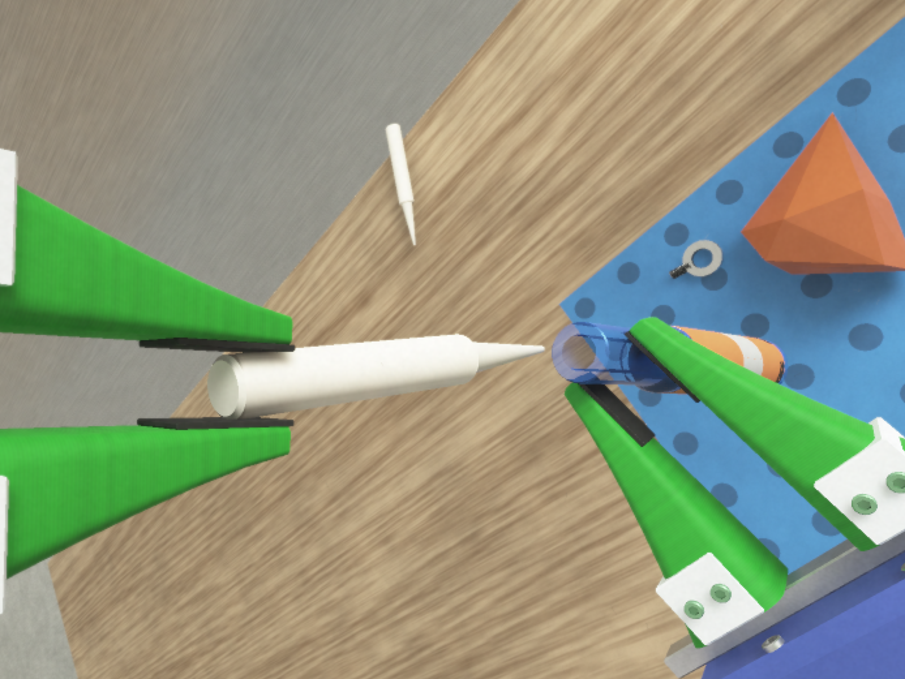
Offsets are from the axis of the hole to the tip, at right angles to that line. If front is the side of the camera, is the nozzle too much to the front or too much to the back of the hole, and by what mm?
Too much to the back, 10.9 mm.

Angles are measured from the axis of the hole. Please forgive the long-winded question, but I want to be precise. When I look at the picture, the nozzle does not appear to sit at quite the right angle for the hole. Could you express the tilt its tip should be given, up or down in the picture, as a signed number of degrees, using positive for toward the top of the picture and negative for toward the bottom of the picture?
-6°

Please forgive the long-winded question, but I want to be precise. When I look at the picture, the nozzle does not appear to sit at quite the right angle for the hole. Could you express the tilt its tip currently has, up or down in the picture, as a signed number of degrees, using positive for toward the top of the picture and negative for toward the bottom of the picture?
+6°

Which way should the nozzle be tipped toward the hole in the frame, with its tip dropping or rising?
dropping
